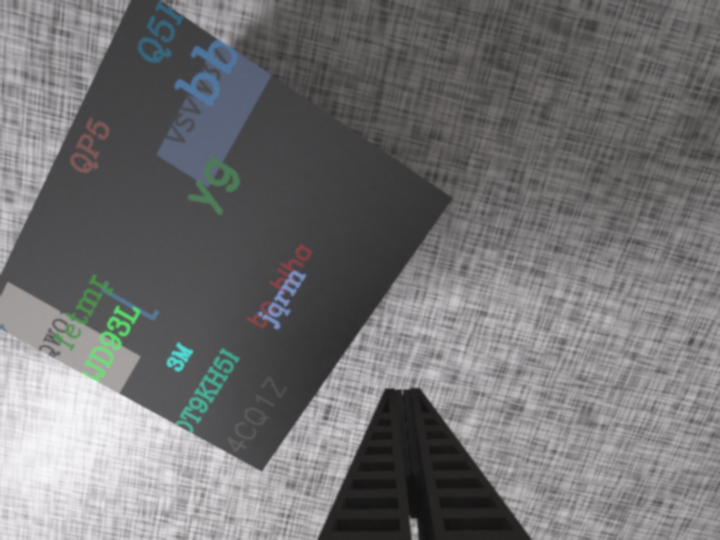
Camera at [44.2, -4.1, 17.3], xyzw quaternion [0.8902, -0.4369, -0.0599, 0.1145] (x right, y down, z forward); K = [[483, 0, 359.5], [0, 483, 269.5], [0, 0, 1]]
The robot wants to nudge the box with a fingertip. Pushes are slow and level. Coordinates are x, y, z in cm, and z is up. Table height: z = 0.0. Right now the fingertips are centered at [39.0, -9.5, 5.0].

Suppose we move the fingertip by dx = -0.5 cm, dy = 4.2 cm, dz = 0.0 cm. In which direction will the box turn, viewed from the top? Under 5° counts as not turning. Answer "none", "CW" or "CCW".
CW

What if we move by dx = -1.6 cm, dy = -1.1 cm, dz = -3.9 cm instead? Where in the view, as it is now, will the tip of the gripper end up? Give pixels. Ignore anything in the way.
[389, 400]

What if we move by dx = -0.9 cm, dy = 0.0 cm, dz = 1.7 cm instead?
[385, 469]
